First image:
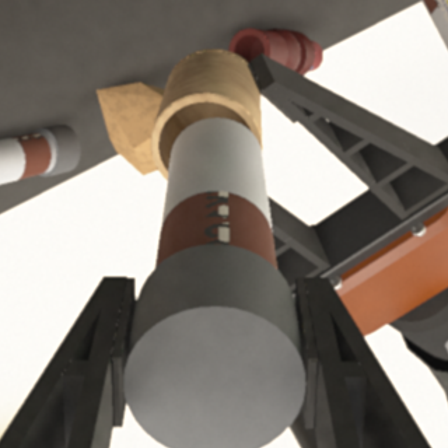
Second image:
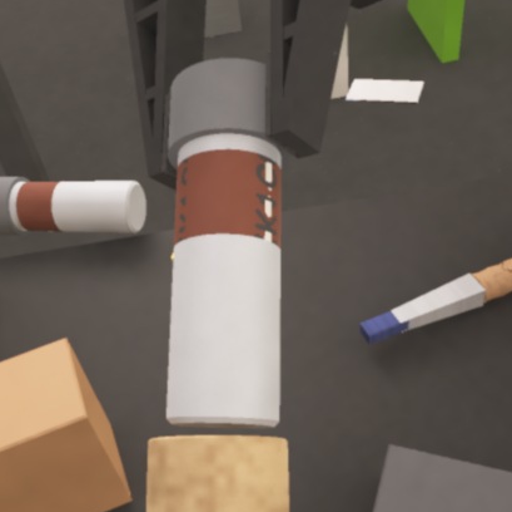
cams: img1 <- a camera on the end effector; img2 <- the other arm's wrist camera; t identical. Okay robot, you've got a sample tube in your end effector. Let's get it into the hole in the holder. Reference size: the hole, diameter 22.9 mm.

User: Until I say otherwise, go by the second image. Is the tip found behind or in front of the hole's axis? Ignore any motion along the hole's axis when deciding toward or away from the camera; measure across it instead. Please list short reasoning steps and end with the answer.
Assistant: The second image: tip at (222,425), hole at (217,439)
The first image: tip at (216,158), hole at (206,146)
Let g be the gap along the axis, d the offset away from the second image's camera, and s the offset to the right in the second image
s ≈ 0.9 mm
In the second image it looks 2.6 mm out along the axis: 1.0 g - 0.06 d = 2.6
In the first image it looks 2.8 mm across the axis (right is positive): -0.71 d + 0.71 s = 2.8
Solving: g = 2.4 mm, d = -3.0 mm
So: In front
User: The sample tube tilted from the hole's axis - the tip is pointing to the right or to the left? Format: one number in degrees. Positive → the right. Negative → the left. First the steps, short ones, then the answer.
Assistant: Tip at (222,425)
50 mm back along its center line: (228,180)
If it were straight, that would be at (222,183)
The difference has a component of 6.7 px to the right
At about 4.8 px/mm, that's 6.7 / 4.8 = 1.4 mm
Its back end leans asin(1.4 / 50) = 2° that way, so its tip points to the left
So: -2
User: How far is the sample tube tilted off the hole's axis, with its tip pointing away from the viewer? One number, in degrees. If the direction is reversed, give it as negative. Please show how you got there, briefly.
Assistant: Tip at (222,425)
50 mm back along its center line: (228,180)
If it were straight, that would be at (222,183)
The difference has a component of 3.0 px toward the viewer
At about 2.11 px/mm, that's 3.0 / 2.11 = 1.4 mm
Its back end leans asin(1.4 / 50) = 2° that way, so its tip points away from the viewer
So: 2
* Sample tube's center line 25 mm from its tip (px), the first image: (216,215)
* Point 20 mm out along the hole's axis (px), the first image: (200,188)
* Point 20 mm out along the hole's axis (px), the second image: (217,338)
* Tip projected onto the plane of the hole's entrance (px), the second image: (222,439)
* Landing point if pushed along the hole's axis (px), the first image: (217,154)
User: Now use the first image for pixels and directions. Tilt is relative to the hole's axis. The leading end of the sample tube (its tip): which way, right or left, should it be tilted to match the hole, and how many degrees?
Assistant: Right, 2°
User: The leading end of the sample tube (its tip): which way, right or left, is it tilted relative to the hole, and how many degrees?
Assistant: Left, 2°
